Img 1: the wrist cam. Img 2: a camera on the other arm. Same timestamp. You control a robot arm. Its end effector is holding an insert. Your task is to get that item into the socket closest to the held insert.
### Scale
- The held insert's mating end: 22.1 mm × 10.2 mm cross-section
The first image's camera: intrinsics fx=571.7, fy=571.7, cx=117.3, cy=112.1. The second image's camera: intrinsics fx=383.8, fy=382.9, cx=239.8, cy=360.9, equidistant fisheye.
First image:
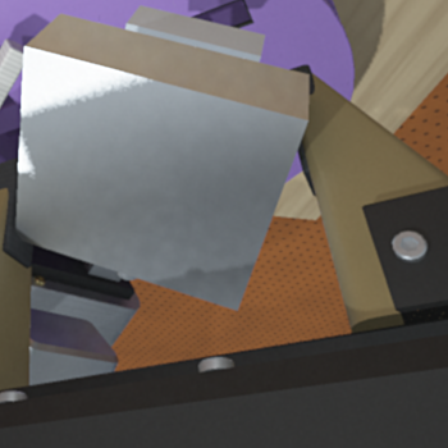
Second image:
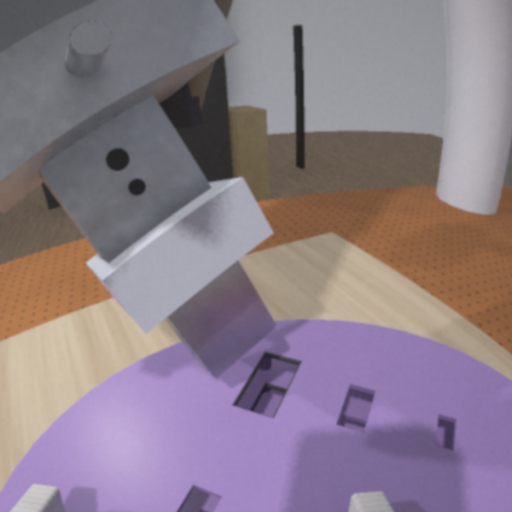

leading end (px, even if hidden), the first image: (205, 35)
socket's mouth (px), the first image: (214, 22)
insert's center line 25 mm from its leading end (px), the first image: (191, 66)
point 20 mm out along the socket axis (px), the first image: (222, 62)
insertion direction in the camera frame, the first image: [-0.01, -0.76, 0.65]
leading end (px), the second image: (238, 346)
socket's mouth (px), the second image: (268, 382)
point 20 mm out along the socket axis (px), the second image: (268, 329)
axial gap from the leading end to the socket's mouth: 13.4 mm
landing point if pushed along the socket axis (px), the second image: (241, 380)
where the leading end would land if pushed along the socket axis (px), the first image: (200, 9)
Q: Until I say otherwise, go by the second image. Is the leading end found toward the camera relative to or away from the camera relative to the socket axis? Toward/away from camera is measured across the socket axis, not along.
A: away
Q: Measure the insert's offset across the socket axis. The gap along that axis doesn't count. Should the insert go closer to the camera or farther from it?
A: Closer
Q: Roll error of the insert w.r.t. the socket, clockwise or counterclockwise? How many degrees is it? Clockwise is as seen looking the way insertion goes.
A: clockwise, 32°
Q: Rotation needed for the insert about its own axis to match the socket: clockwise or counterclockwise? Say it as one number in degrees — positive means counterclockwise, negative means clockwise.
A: 32
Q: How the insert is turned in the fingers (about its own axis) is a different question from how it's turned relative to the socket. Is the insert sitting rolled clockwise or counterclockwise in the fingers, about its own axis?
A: clockwise
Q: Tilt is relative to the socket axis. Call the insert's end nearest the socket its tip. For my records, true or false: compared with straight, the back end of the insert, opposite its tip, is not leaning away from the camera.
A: False
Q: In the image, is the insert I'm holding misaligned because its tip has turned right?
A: Yes
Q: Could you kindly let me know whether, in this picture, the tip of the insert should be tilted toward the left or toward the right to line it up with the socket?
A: The tip should be tilted toward the left.
